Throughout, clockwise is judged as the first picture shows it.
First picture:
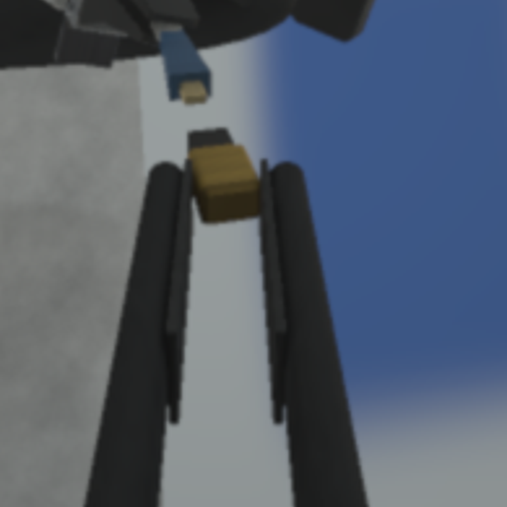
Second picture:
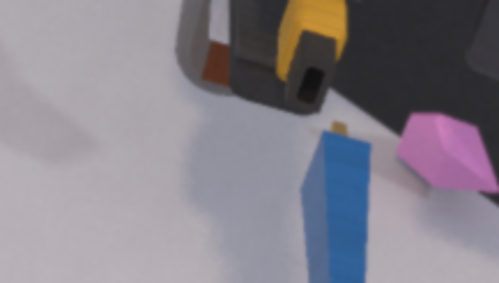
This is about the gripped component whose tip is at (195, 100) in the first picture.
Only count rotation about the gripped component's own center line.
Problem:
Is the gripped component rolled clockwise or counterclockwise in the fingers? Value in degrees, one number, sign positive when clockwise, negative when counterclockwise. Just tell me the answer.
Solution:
-16.9
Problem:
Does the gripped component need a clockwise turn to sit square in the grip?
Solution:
yes
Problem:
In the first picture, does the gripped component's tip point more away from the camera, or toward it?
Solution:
toward
